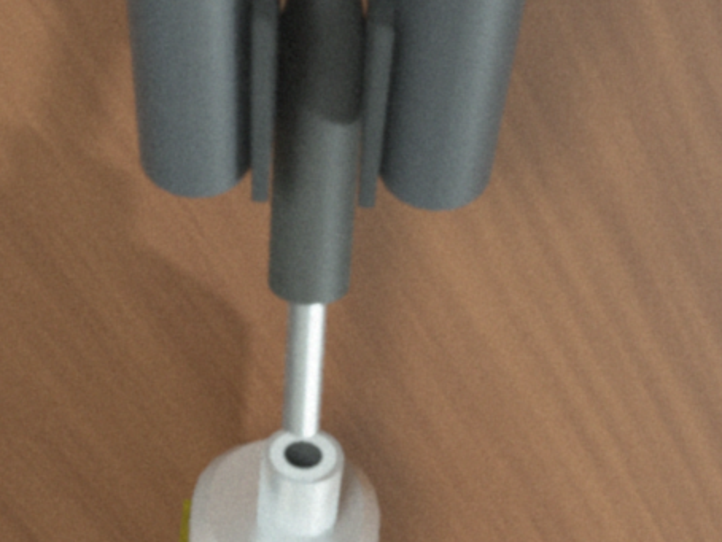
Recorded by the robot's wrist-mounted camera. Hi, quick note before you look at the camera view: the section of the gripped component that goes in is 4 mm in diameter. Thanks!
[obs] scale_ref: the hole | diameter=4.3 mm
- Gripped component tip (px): (300,429)
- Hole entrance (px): (303,455)
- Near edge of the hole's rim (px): (301,469)
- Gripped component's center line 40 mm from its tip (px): (319,78)
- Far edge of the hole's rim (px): (304,440)
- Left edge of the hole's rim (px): (283,452)
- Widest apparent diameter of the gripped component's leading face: 26 px
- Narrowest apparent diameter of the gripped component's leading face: 15 px
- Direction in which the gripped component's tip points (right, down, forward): [-0.04, 0.78, 0.63]
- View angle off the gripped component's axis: 54°
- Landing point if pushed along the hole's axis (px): (297,452)
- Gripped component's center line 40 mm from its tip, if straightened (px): (334,117)
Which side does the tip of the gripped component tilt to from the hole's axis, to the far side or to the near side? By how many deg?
Near side, 10°
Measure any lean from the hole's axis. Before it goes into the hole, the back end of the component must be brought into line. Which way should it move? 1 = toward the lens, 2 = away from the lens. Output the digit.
1
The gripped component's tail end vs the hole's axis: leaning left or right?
Left
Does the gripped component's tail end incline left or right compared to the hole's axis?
Left
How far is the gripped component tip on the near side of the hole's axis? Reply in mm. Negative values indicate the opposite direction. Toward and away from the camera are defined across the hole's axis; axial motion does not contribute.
-0.3
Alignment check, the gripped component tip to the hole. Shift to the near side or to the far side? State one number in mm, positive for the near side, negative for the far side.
0.3
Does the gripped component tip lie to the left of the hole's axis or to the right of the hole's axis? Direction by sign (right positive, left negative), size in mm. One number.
-0.6
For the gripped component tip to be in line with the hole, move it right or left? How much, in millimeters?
Right, 0.6 mm
